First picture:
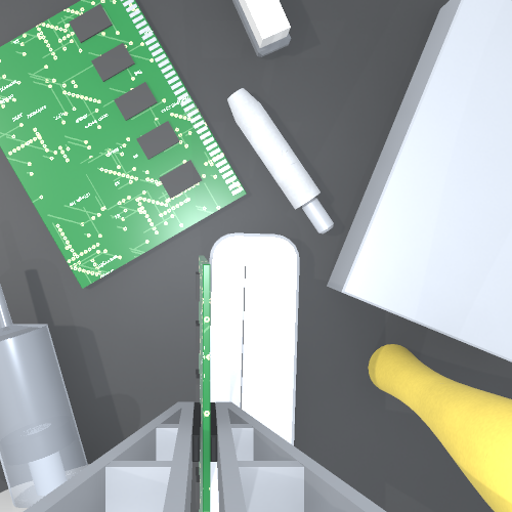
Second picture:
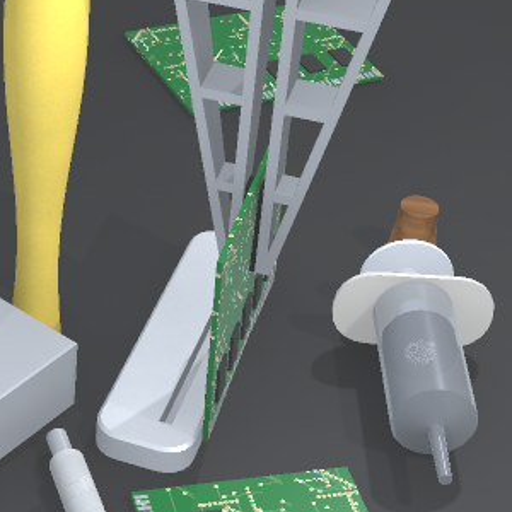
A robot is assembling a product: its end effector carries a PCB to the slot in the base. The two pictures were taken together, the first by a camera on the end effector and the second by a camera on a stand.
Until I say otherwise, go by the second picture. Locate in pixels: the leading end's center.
(240, 351)

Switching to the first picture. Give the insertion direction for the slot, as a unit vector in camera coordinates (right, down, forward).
[0.00, 0.00, 1.00]

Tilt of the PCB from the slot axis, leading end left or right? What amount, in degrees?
1 degree left

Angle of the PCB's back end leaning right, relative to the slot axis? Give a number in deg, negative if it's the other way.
1

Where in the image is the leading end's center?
(201, 384)

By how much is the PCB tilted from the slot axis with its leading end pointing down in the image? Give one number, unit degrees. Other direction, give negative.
0

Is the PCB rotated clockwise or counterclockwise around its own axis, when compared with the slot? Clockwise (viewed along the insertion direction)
Counterclockwise

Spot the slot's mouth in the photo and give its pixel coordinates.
(235, 398)

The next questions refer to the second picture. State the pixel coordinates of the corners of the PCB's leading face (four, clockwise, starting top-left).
(267, 275), (272, 276), (209, 437), (203, 436)

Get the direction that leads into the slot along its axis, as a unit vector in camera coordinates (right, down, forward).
[-0.04, 0.82, 0.57]

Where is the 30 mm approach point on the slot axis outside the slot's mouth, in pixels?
(217, 251)

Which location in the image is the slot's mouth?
(208, 334)

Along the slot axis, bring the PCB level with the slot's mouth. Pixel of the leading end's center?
(240, 352)

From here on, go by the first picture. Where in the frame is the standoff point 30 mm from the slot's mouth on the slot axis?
(241, 428)

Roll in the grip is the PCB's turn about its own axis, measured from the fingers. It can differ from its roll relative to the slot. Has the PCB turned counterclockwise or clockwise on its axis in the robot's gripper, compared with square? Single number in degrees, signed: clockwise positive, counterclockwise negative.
0

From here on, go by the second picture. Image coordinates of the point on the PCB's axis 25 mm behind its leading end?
(246, 281)

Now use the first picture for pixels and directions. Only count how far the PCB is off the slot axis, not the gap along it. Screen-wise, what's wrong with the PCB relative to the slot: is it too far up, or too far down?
It's too far up on the screen.

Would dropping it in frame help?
Yes

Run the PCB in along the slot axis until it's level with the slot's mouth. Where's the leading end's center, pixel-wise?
(201, 384)
